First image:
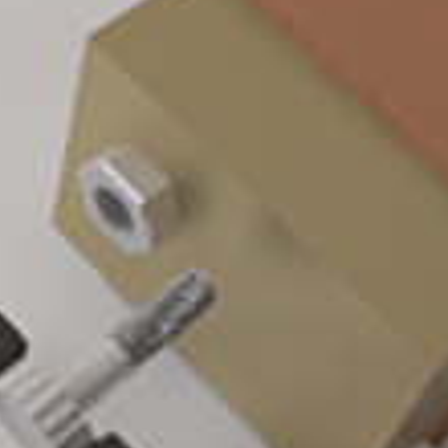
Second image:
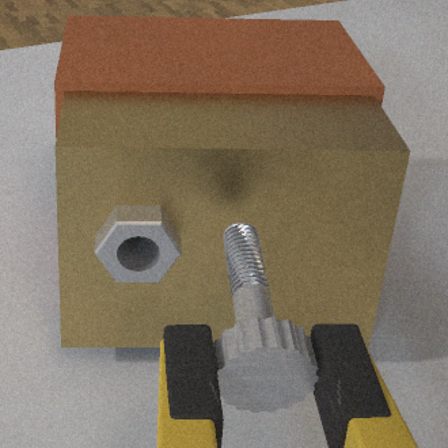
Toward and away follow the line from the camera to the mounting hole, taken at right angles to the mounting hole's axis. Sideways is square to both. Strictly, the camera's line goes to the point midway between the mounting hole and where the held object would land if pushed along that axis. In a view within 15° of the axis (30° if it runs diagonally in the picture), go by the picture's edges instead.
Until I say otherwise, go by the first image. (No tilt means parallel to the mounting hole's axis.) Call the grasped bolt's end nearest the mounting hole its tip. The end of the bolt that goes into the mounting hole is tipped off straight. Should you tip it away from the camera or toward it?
away
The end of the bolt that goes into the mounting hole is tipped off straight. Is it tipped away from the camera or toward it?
toward
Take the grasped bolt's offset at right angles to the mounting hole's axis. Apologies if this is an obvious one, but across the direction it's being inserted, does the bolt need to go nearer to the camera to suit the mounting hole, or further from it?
further
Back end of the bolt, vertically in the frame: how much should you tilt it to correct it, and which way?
2.4°, up
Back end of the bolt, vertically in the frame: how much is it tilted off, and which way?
2.4°, down
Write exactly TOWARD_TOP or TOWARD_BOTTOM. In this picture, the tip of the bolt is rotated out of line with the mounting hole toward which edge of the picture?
TOWARD_TOP
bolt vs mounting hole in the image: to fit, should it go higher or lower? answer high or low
high
